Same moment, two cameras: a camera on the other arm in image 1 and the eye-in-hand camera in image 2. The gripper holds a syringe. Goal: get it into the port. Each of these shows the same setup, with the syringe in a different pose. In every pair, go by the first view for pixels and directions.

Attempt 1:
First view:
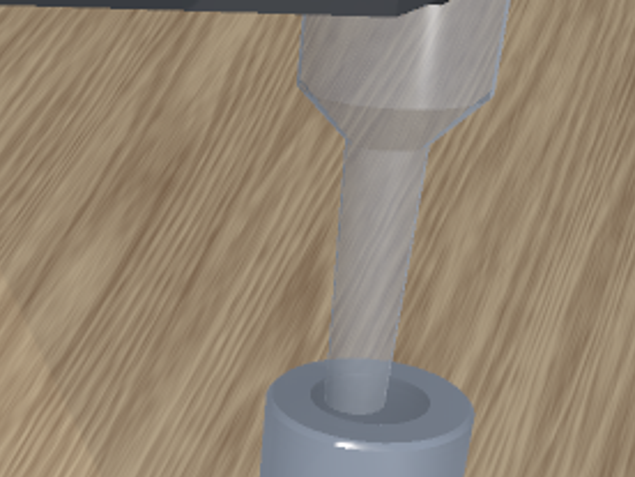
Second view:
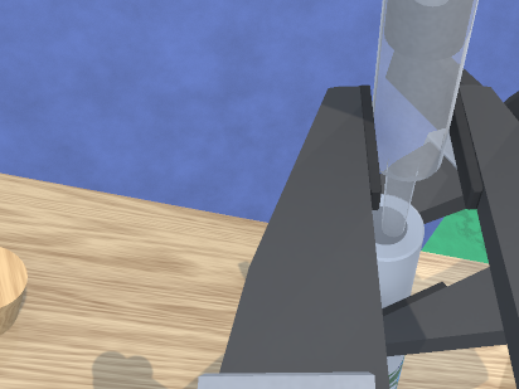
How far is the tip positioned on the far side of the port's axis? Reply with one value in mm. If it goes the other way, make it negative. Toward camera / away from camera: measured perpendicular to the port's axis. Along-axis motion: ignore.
-1.2
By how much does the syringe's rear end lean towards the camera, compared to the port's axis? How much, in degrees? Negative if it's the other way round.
0
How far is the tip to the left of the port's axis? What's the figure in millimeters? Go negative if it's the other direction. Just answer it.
1.0
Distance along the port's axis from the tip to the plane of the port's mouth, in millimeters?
0.2 mm

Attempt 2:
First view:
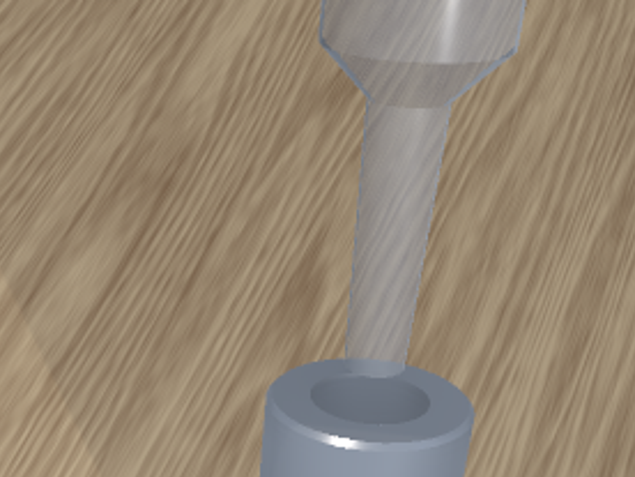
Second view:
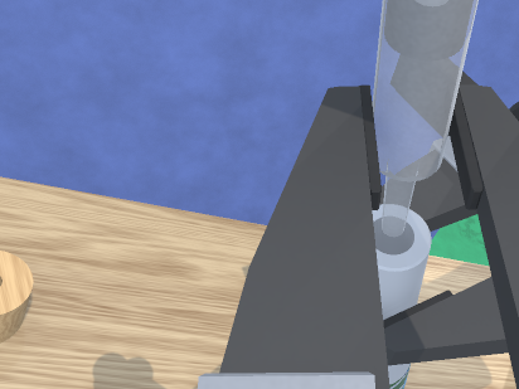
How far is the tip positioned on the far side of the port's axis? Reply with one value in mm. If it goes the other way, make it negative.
0.0
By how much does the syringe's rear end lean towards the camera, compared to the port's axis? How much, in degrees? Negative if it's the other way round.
0
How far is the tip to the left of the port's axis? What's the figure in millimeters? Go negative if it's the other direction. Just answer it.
0.0
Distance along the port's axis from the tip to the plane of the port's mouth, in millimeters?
2.4 mm

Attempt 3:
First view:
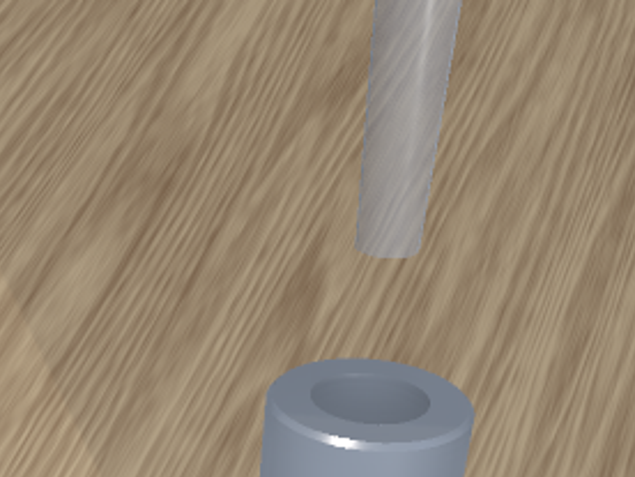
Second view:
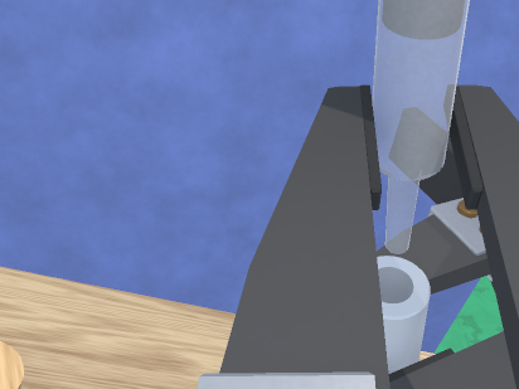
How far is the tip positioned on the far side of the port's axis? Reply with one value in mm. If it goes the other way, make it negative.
-0.2
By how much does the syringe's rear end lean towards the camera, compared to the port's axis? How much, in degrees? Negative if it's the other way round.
0
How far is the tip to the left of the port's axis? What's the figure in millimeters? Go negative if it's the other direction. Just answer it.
0.2
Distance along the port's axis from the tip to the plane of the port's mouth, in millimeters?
10.3 mm
